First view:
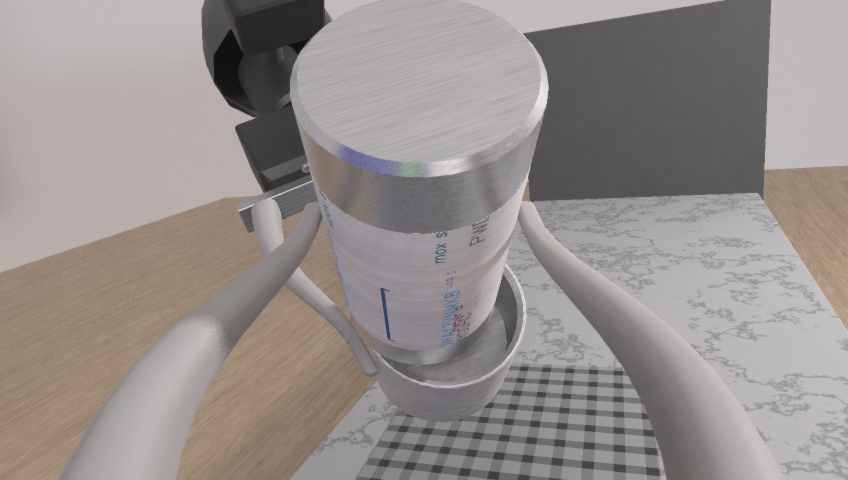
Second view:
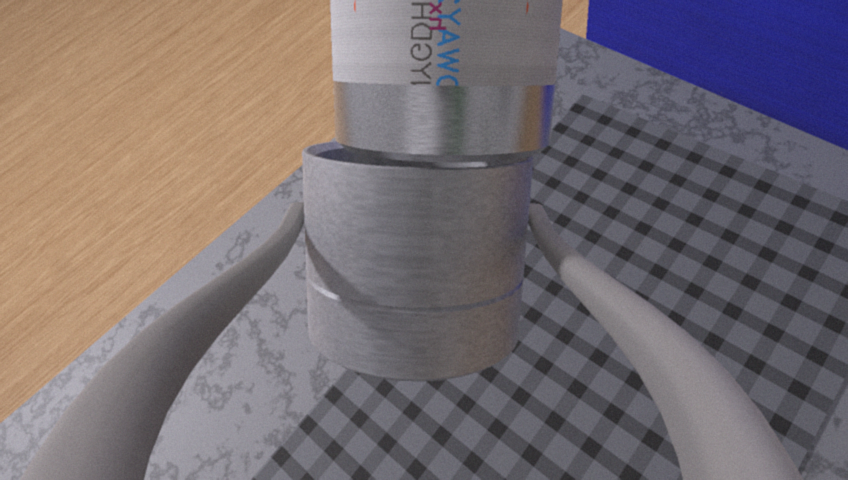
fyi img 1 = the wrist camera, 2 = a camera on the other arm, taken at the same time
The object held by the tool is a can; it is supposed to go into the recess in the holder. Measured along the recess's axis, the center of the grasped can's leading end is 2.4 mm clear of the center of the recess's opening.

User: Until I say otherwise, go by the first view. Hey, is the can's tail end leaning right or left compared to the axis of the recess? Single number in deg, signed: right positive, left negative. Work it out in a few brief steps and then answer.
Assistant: Leading end at (420,296)
50 mm back along its center line: (420,226)
If it were straight, that would be at (420,230)
The difference has a component of 0.3 px left
At about 3.13 px/mm, that's 0.3 / 3.13 = 0.1 mm
Its tail end leans asin(0.1 / 50) = 0° that way
So: 0
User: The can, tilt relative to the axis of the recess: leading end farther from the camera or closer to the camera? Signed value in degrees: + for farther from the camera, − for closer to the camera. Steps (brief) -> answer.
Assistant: If it were straight, the can would be seen about 25° from end-on
It's seen about 26° from end-on
Its tail end leans 26 - 25 = 1° farther from the camera, so its leading end points closer to the camera
So: -1
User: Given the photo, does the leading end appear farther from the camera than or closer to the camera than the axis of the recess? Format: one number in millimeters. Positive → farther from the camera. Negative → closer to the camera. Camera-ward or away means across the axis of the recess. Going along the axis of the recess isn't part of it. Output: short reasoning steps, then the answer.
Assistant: The first view: leading end at (420,296), recess at (443,306)
The second view: leading end at (441,145), recess at (418,150)
Let g be the gap along the axis, d the offset away from the first view's camera, and s the offset to the right in the first view
s ≈ -9.4 mm
In the first view it looks 3.3 mm out along the axis: 0.4 g + 0.91 d + 0.05 s = 3.3
In the second view it looks 1.5 mm out along the axis: 0.99 g - 0.11 d + 0.06 s = 1.5
Solving: g = 2.4 mm, d = 3.1 mm
So: +3.1
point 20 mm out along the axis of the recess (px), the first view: (445,284)
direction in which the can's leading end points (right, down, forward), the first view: [0.00, 0.53, 0.85]
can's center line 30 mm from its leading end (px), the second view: (444,28)
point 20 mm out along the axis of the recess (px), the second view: (420,78)
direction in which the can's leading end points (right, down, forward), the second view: [-0.02, 0.95, 0.31]
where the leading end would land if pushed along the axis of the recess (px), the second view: (441,154)
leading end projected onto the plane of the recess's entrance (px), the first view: (420,298)
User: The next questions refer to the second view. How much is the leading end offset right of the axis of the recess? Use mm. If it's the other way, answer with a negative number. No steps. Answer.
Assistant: +6.6
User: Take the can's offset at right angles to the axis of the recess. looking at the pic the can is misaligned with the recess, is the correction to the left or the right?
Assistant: to the left
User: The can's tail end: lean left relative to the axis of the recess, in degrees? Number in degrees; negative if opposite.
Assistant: +1
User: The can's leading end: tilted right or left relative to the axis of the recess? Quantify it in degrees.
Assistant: right, 1°
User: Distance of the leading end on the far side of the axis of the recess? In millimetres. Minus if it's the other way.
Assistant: -7.3
